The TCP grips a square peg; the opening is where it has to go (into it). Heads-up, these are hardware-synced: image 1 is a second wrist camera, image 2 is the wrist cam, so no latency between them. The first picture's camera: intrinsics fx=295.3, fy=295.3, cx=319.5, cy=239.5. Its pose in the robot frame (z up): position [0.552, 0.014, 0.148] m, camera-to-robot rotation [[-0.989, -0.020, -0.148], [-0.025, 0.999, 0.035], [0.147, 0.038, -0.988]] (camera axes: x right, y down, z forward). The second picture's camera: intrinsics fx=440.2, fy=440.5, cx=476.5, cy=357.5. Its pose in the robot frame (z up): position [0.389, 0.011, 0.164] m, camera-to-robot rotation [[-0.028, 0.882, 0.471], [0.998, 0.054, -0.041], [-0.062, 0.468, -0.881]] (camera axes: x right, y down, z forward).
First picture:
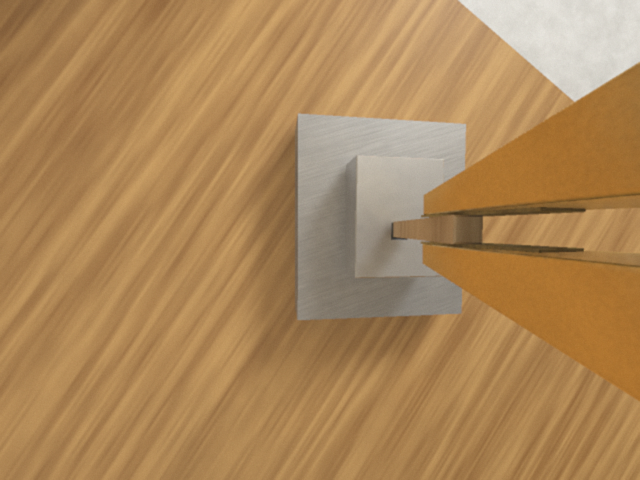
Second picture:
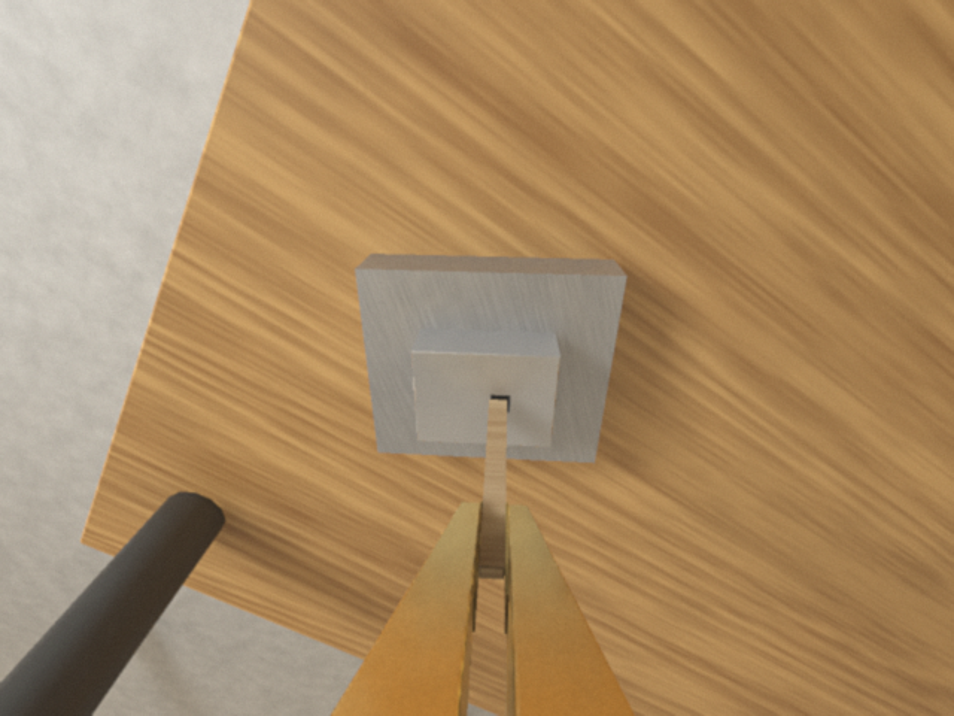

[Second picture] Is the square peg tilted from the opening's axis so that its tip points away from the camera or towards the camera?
towards

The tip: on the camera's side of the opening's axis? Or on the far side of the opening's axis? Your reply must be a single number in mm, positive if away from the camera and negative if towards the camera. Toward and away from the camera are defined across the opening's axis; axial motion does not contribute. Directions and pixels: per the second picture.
0.0

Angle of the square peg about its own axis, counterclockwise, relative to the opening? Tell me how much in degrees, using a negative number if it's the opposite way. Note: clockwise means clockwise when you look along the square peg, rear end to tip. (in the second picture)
0

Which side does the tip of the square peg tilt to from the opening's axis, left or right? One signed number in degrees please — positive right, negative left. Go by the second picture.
0
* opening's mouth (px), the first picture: (399, 231)
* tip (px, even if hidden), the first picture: (400, 229)
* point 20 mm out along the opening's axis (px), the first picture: (418, 231)
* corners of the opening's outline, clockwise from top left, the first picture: (391, 222), (407, 222), (407, 239), (391, 239)
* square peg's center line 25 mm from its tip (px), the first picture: (416, 229)
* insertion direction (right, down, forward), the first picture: [-0.15, -0.04, 0.99]
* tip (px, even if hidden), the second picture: (497, 405)
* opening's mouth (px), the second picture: (500, 403)
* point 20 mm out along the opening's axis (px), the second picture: (499, 433)
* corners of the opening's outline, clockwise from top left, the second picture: (490, 394), (510, 395), (509, 412), (490, 411)
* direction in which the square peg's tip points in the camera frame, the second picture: [0.06, -0.62, 0.79]
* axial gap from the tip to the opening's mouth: 1.7 mm
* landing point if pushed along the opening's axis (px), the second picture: (497, 403)
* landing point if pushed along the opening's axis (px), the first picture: (399, 229)

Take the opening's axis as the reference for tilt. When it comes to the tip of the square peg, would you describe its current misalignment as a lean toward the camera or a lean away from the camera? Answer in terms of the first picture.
Away

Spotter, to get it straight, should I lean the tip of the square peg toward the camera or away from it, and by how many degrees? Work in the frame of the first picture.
Toward the camera, 10°
